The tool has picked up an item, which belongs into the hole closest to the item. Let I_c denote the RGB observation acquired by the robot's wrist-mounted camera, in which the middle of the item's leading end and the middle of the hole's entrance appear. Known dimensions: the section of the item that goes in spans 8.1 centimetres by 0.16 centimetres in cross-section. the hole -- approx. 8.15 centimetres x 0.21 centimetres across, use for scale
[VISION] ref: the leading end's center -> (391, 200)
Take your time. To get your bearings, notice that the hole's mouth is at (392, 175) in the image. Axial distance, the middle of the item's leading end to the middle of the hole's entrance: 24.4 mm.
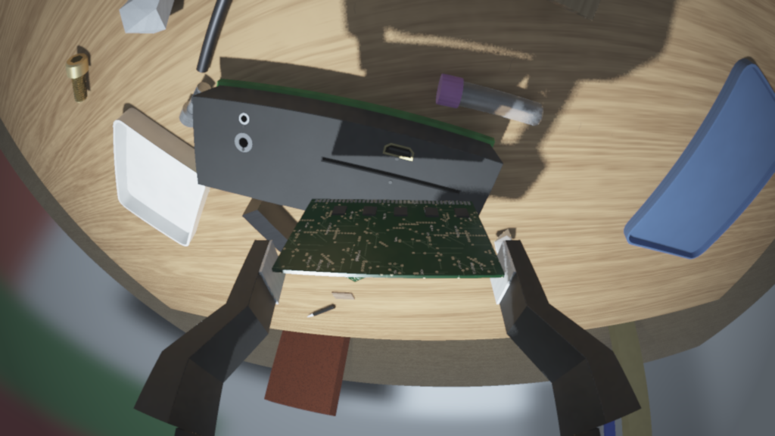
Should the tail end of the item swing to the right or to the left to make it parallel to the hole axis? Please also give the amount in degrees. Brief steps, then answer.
Leading end at (391, 200)
50 mm back along its center line: (387, 262)
If it were straight, that would be at (384, 272)
The difference has a component of 2.4 px to the right
At about 2.82 px/mm, that's 2.4 / 2.82 = 0.9 mm
Its tail end leans asin(0.9 / 50) = 1° that way, so its leading end points to the left
Answer: Left, 1°
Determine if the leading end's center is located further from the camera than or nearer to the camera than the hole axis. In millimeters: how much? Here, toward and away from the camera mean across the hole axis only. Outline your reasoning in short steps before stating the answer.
Leading end at (391, 200), hole at (392, 175)
Gap along the axis ≈ 24.4 mm
Pushed straight in, it lands at (393, 178)
Its miss has a component of 3.4 px further from the camera
Scale that way ≈ 1.58 px/mm
Offset = 3.4 / 1.58 = 2.2 mm
Answer: Further, 2.2 mm
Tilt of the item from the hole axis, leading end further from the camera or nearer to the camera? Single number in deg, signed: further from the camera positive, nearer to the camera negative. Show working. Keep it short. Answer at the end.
If it were straight, the item would be seen about 31° from end-on
It's seen about 26° from end-on
Its tail end leans 31 - 26 = 5° nearer to the camera, so its leading end points further from the camera
Answer: 5
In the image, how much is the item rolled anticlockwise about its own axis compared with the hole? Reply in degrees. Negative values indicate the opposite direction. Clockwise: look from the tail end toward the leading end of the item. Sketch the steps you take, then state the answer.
Across its leading end, its midline runs from (315, 200) to (468, 202)
Matched to the hole, that would run from (315, 183) to (463, 218)
So it's rolled about 14° anticlockwise
Answer: 14
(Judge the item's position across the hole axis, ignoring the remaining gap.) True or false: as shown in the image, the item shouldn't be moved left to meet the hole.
False
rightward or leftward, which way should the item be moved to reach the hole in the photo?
leftward
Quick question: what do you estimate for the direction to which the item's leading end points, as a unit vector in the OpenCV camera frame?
[0.04, -0.48, 0.88]
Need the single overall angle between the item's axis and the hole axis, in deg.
6°
